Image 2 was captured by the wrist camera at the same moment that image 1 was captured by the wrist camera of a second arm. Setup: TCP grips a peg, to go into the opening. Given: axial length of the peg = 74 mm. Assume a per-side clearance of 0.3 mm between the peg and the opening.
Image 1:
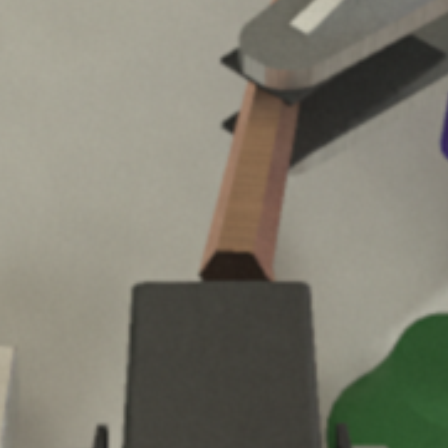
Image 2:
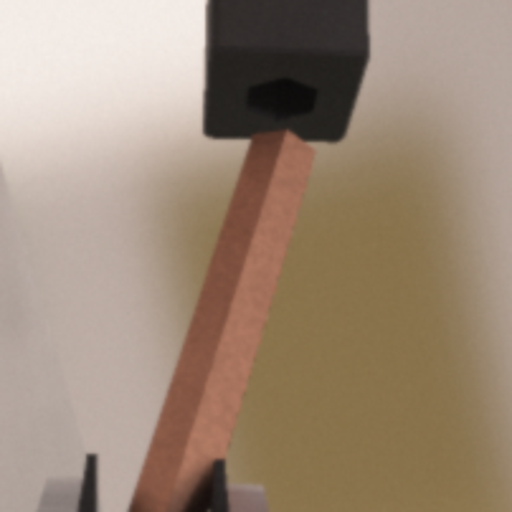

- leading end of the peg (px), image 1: (234, 277)
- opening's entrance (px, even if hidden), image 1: (221, 332)
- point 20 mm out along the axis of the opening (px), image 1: (220, 188)
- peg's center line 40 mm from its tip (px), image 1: (269, 107)
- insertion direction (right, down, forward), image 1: [-0.01, 0.77, -0.63]
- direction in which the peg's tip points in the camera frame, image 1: [-0.15, 0.58, -0.80]
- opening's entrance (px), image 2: (281, 100)
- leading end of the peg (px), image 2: (281, 153)
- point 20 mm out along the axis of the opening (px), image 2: (280, 276)
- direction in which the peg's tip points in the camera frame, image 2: [0.30, -0.85, 0.44]
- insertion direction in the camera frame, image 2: [0.05, -0.94, 0.34]
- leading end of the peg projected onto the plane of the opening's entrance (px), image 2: (282, 92)
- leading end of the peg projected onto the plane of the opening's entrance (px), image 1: (234, 332)
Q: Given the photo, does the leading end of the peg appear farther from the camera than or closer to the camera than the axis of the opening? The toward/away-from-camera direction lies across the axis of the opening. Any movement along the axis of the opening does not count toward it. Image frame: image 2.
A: closer
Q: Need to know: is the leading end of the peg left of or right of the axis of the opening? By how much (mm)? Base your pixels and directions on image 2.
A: 0 mm
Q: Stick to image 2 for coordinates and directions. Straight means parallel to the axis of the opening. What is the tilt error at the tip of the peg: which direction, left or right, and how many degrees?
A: Right, 14°
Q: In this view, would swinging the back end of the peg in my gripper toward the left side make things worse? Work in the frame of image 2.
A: Yes
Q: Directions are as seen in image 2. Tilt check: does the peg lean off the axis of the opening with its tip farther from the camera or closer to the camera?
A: farther
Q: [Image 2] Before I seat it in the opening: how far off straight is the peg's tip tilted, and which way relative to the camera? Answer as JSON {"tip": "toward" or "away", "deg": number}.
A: {"tip": "away", "deg": 9}
